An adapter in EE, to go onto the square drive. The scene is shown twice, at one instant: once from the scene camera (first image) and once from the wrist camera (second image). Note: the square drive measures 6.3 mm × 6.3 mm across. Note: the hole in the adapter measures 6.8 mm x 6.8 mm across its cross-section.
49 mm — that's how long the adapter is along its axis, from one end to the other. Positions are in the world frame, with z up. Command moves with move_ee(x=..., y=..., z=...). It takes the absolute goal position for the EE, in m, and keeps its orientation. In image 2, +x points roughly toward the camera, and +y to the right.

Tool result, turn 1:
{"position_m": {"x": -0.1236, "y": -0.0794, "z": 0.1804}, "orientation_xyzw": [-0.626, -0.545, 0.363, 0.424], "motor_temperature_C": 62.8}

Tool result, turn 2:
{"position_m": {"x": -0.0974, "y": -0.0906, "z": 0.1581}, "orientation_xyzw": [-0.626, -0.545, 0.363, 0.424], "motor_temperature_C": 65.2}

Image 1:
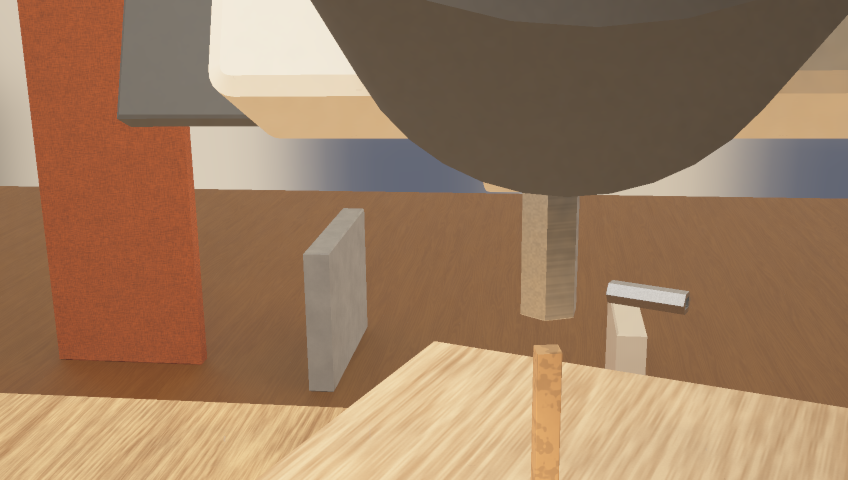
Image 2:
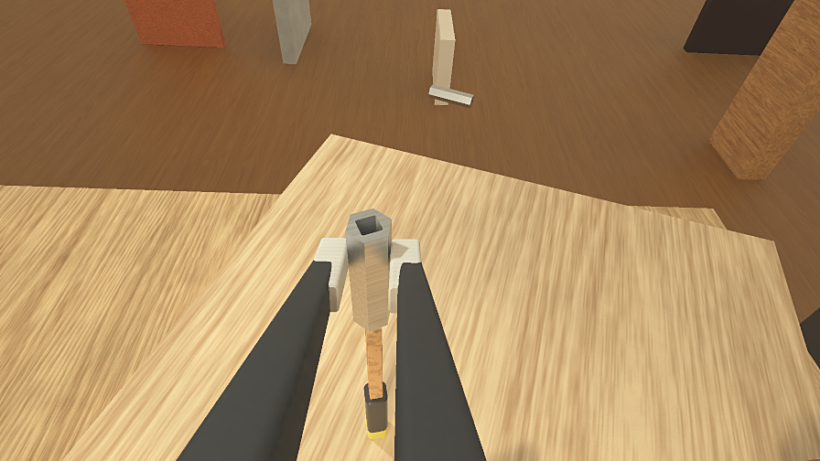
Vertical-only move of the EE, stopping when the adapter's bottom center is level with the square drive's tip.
move_ee(x=-0.0974, y=-0.0906, z=0.1475)

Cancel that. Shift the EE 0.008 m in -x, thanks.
move_ee(x=-0.1054, y=-0.0906, z=0.1581)
